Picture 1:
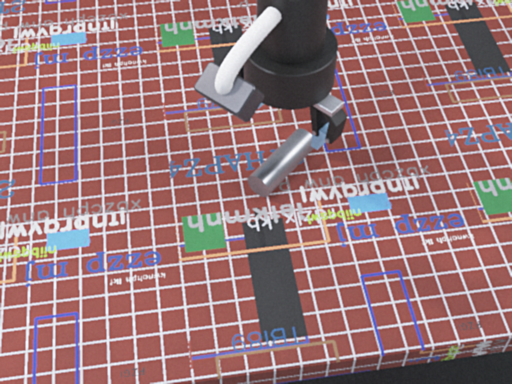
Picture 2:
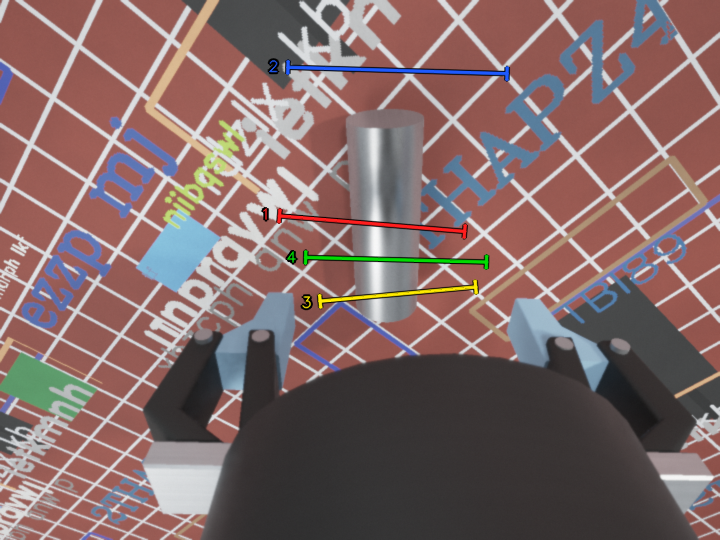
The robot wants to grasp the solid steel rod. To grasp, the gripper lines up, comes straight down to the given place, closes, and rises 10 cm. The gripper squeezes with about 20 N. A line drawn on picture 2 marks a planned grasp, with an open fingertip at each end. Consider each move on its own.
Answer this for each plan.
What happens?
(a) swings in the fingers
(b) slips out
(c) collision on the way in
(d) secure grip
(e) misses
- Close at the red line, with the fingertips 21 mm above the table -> b
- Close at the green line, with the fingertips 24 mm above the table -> b
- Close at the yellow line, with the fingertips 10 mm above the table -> d
